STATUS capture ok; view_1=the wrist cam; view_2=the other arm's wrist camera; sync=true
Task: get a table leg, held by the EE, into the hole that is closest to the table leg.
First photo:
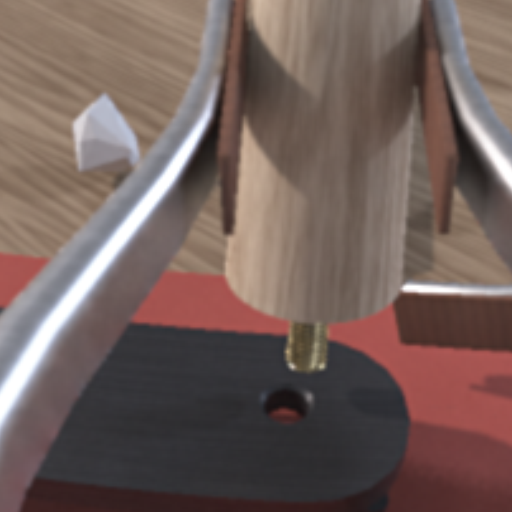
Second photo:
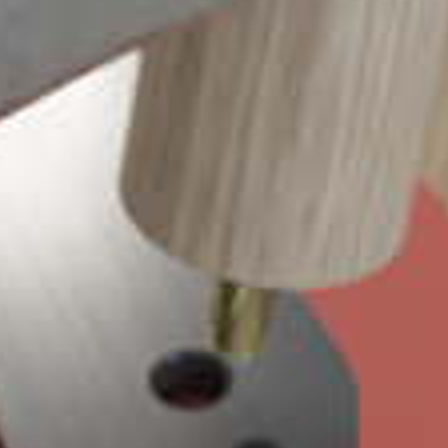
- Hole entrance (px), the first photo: (286, 403)
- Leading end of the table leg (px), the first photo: (306, 361)
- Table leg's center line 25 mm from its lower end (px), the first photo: (317, 224)
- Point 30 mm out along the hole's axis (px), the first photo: (300, 264)
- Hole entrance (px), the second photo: (190, 379)
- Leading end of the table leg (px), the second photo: (233, 340)
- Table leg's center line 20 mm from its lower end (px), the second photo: (268, 163)
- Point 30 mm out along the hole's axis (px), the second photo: (181, 130)
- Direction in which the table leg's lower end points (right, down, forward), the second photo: [-0.13, 0.77, 0.62]
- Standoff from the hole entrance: 6 mm
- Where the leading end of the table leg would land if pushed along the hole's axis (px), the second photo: (234, 385)
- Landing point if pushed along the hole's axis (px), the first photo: (303, 387)

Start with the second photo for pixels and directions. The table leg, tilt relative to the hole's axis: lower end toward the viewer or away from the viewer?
Toward

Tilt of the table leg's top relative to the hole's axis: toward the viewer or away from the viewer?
Away

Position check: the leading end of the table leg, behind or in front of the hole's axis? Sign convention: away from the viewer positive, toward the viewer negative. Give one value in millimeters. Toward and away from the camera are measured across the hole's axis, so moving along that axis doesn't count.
-1

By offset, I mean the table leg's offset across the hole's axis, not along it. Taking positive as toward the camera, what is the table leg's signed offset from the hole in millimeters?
+1 mm

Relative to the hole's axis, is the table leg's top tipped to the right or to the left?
Right

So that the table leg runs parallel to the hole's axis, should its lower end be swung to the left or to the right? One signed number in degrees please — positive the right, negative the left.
9

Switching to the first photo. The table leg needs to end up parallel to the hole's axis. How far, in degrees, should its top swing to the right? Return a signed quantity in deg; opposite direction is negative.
1
